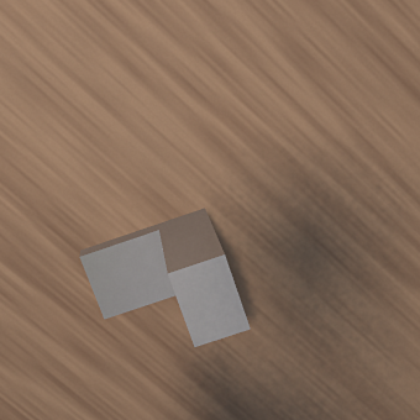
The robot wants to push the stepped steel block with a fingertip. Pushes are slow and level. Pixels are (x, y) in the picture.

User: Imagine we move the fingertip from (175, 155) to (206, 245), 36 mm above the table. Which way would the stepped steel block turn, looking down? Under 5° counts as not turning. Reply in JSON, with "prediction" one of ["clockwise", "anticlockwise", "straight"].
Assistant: {"prediction": "clockwise"}
